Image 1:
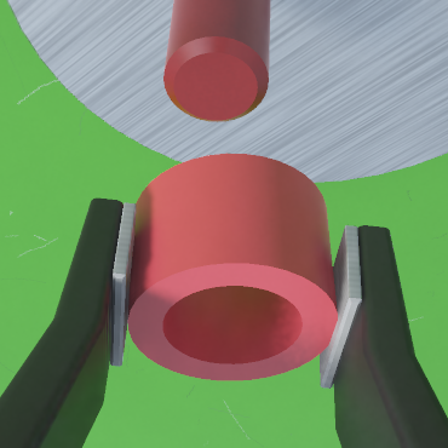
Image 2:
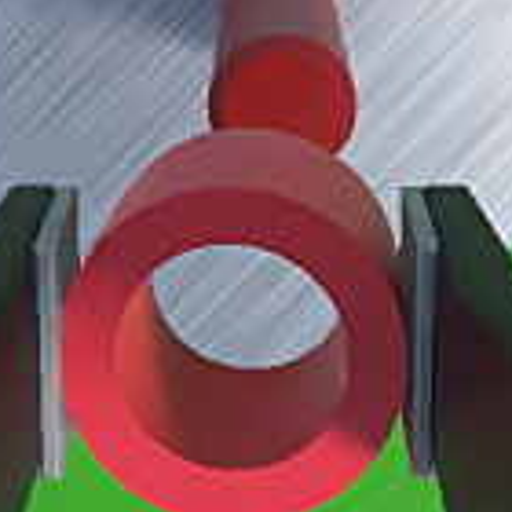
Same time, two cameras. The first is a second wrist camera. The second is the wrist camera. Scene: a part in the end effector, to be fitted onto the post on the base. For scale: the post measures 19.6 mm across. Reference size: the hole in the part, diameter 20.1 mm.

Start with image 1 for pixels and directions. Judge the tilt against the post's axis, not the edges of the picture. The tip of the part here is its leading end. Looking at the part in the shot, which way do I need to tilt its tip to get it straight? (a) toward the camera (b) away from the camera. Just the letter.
b
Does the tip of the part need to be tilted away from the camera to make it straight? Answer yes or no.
yes
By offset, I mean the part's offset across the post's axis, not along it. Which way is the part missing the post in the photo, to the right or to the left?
It's missing it to the right.
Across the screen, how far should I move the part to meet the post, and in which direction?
4 mm to the left
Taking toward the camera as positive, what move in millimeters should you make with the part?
-4 mm
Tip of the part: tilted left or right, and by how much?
Left by 3.6°
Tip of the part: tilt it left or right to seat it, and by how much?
Right by 3.6°
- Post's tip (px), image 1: [215, 87]
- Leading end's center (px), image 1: [229, 219]
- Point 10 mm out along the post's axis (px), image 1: [212, 122]
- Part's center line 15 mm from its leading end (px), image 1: [231, 297]
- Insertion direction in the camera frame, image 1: [0.09, -0.76, 0.64]
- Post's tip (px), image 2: [282, 111]
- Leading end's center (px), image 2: [249, 272]
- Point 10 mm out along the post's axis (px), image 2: [283, 136]
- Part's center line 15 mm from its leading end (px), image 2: [236, 333]
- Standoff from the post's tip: 38 mm
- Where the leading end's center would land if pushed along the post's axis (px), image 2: [253, 146]
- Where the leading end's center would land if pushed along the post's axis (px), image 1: [238, 69]
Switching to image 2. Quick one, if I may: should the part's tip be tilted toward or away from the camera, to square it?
Toward
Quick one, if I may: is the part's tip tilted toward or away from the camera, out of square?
Away
